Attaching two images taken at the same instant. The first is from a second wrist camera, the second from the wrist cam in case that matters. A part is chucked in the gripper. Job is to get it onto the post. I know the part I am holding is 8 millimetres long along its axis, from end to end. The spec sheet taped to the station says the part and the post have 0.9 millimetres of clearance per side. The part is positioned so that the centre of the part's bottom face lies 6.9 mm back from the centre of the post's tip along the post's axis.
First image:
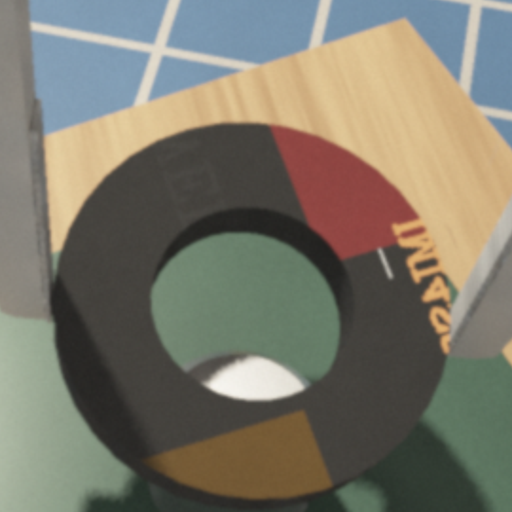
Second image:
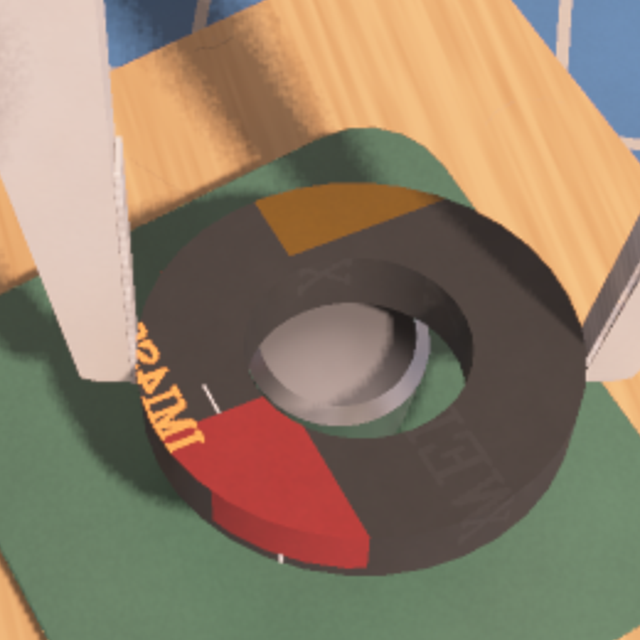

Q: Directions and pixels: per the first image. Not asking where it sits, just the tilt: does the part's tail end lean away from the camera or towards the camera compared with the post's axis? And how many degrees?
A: 13.5° towards

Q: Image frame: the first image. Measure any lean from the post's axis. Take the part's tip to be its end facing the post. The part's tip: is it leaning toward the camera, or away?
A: away

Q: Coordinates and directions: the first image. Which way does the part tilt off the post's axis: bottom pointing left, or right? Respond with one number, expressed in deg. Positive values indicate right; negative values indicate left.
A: -5.3

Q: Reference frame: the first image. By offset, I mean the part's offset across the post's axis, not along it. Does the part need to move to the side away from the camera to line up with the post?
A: No

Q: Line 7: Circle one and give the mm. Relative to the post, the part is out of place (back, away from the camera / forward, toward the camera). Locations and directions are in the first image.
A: Back, away from the camera, 10 mm
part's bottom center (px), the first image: (243, 322)
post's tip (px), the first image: (241, 418)
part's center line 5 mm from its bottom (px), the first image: (249, 309)
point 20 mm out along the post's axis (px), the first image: (258, 331)
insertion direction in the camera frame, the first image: [0.00, 0.52, 0.85]
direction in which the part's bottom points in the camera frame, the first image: [-0.04, 0.29, 0.95]
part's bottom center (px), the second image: (354, 387)
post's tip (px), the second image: (337, 331)
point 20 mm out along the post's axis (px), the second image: (357, 252)
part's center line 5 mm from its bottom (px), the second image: (356, 359)
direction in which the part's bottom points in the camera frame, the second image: [0.05, 0.58, 0.81]
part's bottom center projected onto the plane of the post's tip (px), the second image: (347, 409)
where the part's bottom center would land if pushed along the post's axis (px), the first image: (237, 351)

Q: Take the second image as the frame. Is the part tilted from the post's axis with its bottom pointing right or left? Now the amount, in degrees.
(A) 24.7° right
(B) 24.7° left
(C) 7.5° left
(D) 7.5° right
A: D

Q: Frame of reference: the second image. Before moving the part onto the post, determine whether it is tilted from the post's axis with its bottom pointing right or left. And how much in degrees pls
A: 7.5° right
